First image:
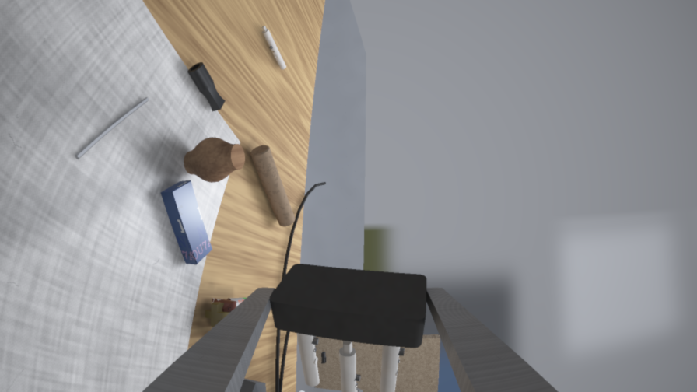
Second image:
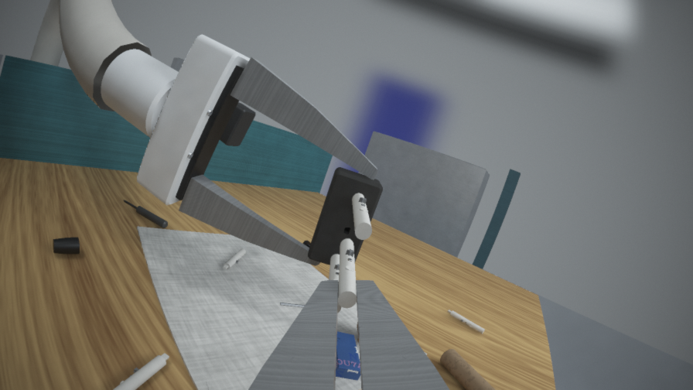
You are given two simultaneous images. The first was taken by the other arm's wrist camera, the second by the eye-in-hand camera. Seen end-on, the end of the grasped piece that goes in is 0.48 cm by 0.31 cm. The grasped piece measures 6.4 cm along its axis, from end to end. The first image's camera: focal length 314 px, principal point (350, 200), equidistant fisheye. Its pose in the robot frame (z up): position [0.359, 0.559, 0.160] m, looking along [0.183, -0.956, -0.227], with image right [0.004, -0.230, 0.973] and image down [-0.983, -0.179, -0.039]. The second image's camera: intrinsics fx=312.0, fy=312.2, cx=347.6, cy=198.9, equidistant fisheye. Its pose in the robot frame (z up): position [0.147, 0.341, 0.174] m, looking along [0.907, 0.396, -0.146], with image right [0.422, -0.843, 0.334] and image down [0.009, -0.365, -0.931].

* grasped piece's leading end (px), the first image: (346, 342)
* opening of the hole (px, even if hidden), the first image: (345, 314)
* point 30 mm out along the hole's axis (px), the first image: (347, 357)
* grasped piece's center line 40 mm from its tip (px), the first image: (348, 389)
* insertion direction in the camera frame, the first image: [-0.02, -0.95, -0.32]
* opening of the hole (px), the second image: (346, 230)
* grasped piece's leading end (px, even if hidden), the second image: (346, 241)
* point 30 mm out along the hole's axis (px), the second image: (347, 248)
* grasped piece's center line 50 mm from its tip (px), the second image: (347, 282)
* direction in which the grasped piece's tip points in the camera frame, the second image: [-0.01, -0.25, 0.97]
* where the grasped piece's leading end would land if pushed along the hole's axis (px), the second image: (346, 230)
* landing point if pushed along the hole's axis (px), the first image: (345, 314)
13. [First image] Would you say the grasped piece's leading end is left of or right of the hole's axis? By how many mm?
0.0 mm
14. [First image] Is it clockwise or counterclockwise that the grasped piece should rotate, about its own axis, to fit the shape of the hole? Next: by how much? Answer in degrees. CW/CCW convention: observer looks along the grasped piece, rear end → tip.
Unclear from this view: probably between 28 deg clockwise and 5 deg counterclockwise. A closer look or another angle would help.
